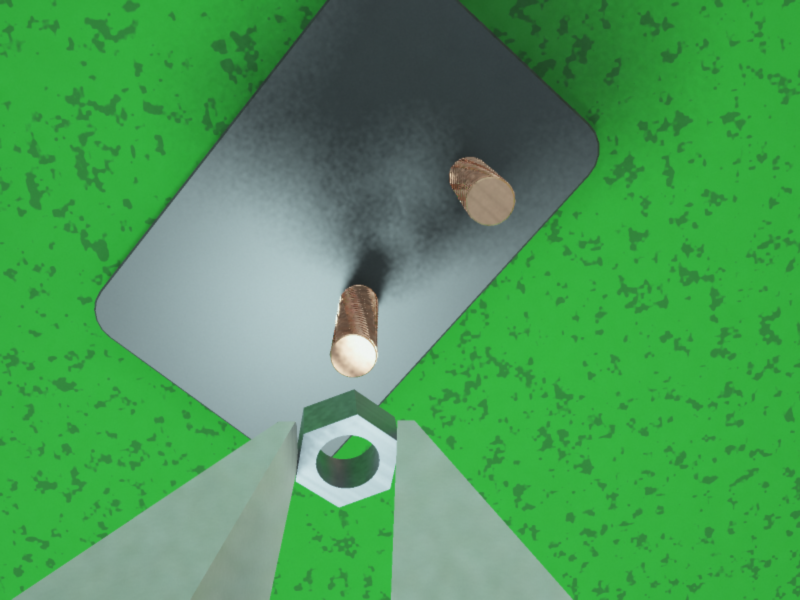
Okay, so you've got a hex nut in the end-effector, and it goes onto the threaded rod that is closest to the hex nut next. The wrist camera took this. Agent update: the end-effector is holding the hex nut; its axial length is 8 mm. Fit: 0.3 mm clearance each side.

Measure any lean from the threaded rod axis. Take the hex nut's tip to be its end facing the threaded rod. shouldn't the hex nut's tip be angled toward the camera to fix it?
no
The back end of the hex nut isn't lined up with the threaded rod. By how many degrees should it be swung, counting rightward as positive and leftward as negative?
-6°
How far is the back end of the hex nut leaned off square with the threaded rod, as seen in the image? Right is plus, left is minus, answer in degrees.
6°
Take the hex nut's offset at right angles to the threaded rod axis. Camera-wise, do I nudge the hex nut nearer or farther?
nearer
